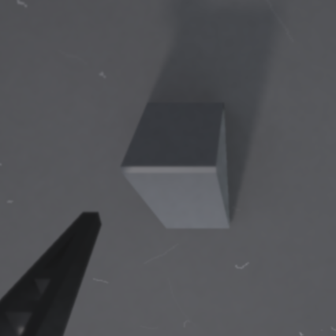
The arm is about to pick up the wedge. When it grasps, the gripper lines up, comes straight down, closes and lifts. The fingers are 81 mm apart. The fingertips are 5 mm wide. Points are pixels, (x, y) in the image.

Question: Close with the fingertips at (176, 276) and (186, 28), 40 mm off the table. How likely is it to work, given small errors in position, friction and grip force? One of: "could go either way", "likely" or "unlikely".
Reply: unlikely
